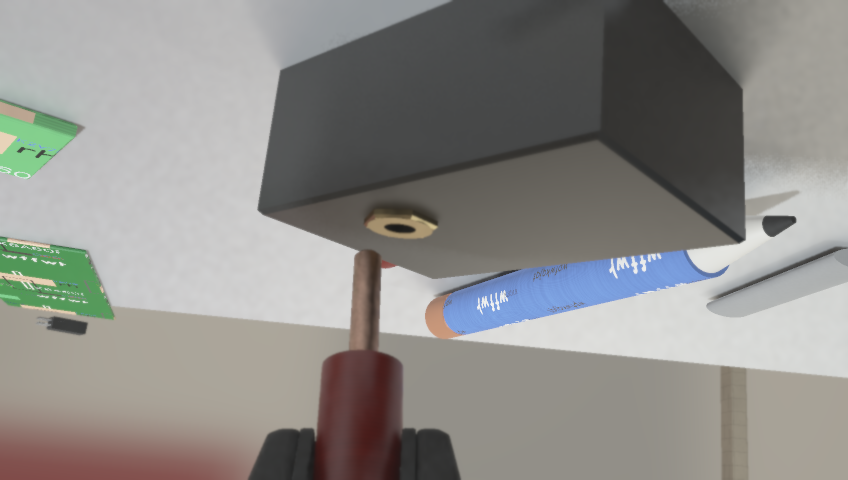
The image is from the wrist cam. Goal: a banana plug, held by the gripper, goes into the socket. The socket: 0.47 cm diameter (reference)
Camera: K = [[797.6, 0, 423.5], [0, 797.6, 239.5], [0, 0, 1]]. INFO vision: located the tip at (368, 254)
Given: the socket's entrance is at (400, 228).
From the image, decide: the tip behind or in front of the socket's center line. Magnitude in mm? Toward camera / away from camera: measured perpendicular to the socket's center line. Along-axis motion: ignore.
Behind, 1 mm
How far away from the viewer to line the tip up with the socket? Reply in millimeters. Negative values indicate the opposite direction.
-1
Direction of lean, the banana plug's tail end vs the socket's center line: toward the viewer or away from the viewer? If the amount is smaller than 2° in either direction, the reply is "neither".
Toward
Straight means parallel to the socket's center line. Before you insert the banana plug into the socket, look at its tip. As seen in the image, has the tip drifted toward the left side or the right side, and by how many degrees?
The left side, 4 degrees
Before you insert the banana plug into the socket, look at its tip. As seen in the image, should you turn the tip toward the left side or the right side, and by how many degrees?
The right side, 4 degrees
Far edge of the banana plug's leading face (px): (368, 259)
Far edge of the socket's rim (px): (399, 232)
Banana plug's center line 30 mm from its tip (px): (358, 457)
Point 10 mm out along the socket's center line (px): (392, 295)
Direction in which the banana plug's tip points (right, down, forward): [0.00, -0.82, 0.57]
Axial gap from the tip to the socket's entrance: 4 mm
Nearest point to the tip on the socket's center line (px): (397, 255)
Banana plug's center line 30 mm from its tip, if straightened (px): (342, 469)
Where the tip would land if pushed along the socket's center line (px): (371, 227)
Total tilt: 19°
